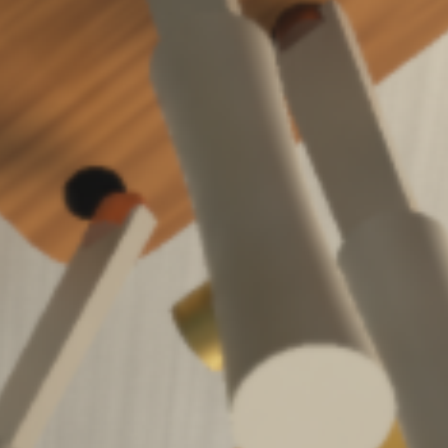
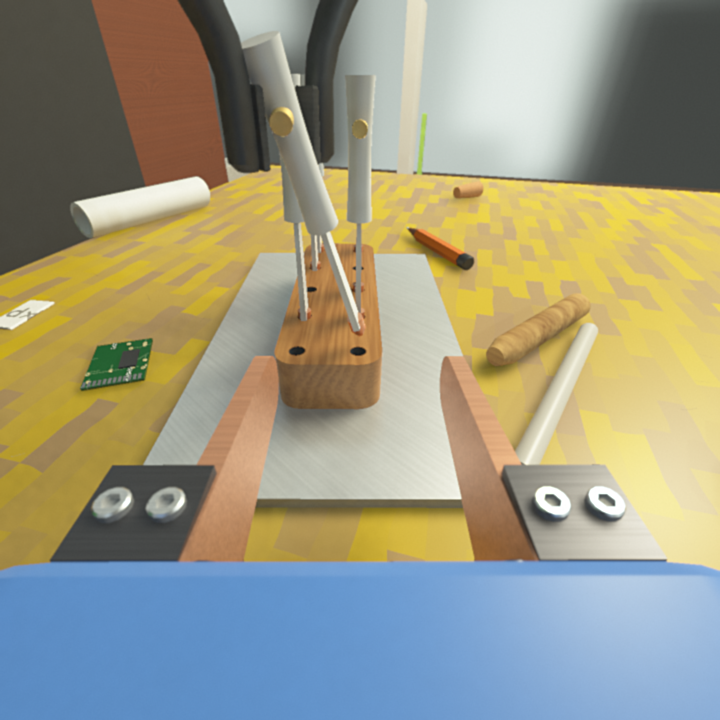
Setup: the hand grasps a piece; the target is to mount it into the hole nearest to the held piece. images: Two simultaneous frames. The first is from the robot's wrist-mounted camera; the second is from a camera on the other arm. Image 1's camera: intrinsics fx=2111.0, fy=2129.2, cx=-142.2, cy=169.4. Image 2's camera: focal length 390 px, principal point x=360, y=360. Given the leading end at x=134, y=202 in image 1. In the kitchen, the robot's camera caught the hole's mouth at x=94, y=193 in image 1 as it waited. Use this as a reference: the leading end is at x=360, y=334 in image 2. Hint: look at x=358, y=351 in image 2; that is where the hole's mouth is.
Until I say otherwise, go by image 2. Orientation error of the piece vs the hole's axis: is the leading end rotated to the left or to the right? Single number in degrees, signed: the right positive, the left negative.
14

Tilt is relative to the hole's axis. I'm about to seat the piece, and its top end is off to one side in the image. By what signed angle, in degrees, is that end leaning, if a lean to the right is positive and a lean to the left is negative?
-14°

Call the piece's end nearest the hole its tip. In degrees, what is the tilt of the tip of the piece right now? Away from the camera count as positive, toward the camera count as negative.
+15°

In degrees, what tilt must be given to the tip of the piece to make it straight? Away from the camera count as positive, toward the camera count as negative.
-15°

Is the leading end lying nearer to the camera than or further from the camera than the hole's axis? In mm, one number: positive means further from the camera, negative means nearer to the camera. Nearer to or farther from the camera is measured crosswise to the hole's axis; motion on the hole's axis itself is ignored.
3.9

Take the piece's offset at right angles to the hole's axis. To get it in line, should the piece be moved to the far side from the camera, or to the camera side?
To the camera side, 3.9 mm.

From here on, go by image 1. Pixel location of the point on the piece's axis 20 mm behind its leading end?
x=78, y=306

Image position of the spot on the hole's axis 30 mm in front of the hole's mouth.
x=123, y=366

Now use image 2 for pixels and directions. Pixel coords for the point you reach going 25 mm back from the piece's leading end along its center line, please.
x=342, y=284

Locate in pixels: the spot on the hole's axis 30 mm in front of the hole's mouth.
x=358, y=277

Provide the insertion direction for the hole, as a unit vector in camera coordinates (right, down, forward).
[-0.01, 0.81, 0.59]

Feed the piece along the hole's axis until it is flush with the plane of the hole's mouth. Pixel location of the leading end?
x=360, y=345

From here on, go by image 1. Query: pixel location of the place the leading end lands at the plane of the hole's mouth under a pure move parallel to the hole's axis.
x=129, y=175

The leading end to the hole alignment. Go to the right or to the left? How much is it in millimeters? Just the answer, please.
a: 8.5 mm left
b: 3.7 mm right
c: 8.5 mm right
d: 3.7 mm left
d

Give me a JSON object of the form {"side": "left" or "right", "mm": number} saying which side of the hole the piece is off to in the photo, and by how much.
{"side": "right", "mm": 3.7}

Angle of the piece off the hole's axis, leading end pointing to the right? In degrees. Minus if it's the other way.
20
